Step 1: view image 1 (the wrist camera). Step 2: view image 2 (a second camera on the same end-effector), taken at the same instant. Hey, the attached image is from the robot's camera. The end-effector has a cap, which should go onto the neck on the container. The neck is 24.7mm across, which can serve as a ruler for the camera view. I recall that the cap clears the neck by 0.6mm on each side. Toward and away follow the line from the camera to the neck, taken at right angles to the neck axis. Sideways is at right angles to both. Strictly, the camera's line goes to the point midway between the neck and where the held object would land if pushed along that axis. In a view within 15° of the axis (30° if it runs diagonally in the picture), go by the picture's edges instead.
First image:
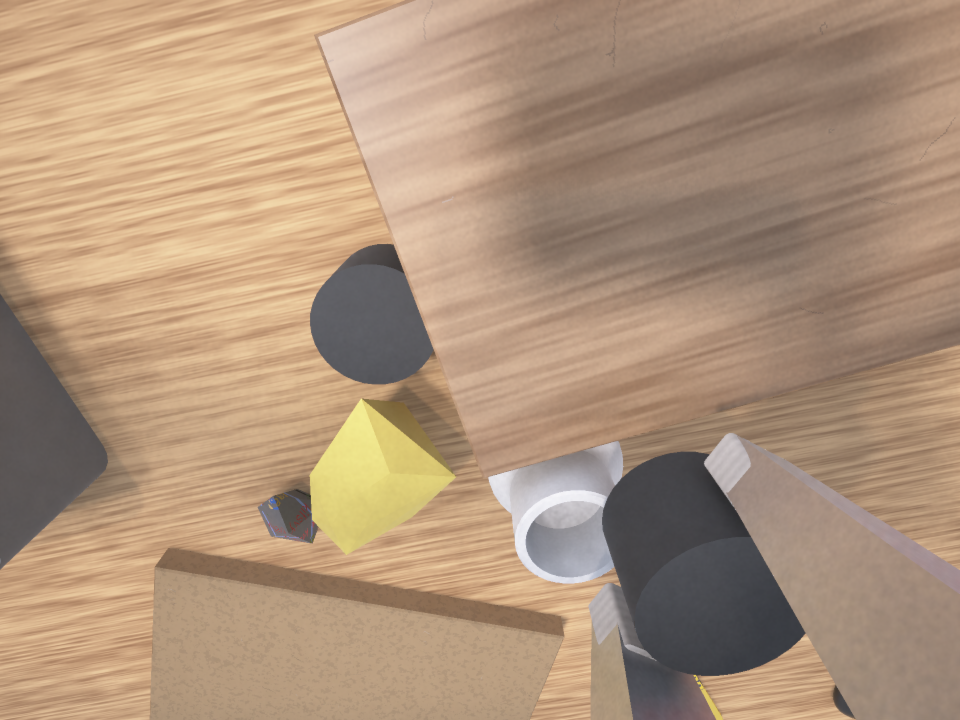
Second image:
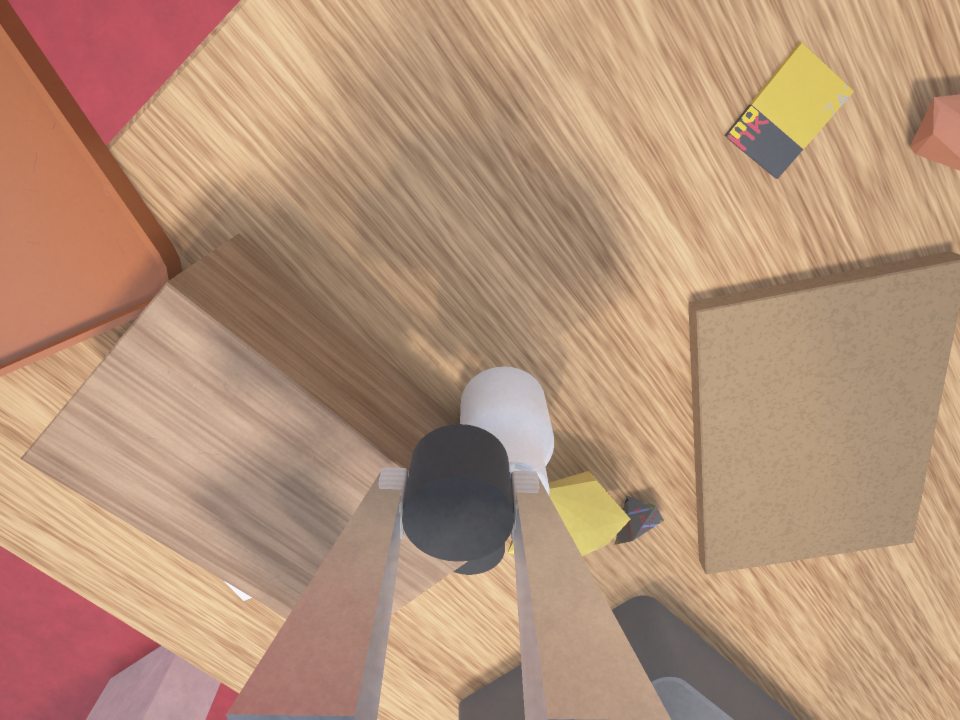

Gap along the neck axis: 3 mm
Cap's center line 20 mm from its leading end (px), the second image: (458, 510)
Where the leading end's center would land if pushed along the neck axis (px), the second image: (460, 459)
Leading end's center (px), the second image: (460, 464)
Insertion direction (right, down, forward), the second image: [-0.01, -0.46, 0.89]
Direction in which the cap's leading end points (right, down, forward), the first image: [-0.02, -0.39, 0.92]
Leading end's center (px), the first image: (675, 514)
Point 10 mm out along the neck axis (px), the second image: (513, 515)
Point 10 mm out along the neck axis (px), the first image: (582, 575)

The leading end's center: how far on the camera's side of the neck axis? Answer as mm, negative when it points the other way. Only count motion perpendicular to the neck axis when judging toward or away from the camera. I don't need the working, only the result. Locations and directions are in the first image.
0
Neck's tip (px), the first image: (573, 540)
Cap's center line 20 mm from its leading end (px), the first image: (716, 590)
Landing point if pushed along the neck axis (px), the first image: (671, 506)
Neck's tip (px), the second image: (511, 493)
